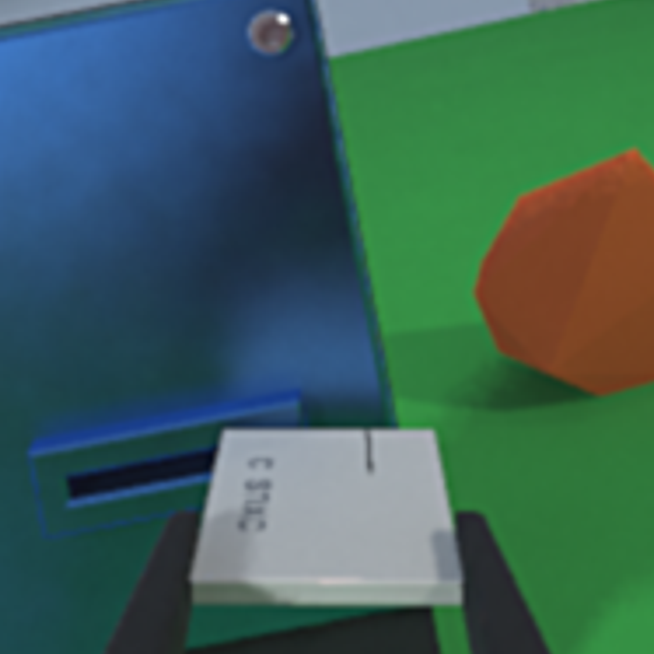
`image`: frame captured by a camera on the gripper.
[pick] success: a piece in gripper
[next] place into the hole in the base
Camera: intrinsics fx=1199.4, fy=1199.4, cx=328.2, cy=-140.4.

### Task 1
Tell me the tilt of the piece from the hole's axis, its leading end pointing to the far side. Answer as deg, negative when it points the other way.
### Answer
1
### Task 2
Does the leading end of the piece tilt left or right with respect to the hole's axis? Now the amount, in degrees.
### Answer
right, 1°
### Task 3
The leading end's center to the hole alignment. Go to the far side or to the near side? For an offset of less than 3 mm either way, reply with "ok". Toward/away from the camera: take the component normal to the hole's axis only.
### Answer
far side
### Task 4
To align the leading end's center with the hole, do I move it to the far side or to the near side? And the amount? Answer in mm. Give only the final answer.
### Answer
far side, 6.7 mm
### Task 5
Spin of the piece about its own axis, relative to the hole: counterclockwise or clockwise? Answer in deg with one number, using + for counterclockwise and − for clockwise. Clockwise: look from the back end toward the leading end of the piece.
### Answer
-11
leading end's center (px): (328, 438)
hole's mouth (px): (171, 470)
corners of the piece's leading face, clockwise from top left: (224, 429), (433, 429), (433, 448), (224, 448)
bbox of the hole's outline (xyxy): [64, 438, 278, 503]
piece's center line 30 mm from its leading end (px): (326, 580)
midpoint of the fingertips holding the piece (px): (326, 538)
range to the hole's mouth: 15.7 cm
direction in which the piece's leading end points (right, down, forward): [0.01, 0.06, 1.00]
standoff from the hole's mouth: 1.2 mm
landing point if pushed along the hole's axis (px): (328, 434)
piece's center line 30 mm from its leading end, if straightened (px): (328, 590)
